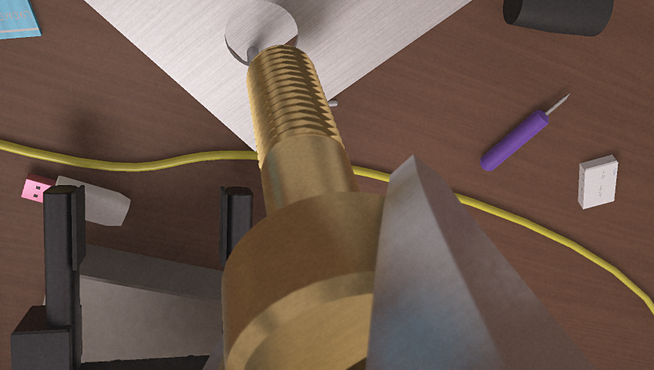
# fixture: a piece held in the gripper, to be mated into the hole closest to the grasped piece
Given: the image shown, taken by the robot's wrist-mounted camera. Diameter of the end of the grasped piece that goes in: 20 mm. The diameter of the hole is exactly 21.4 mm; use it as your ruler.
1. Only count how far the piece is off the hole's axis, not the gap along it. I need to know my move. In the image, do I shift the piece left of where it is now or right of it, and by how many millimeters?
Left of it, 4.4 mm

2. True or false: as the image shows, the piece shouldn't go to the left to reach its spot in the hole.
False

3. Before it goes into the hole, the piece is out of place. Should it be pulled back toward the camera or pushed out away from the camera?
Pulled back

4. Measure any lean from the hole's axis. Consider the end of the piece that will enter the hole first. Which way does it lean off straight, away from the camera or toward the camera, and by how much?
Away from the camera, 4.5°

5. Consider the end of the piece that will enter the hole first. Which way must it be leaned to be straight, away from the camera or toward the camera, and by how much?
Toward the camera, 4.5°

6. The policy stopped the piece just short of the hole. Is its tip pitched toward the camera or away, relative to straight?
Its tip is pitched away from the camera.

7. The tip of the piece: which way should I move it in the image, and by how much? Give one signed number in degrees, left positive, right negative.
-3.5°

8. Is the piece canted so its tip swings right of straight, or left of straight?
Left

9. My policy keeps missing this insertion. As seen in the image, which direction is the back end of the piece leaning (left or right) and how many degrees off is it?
Right, 3.5 degrees
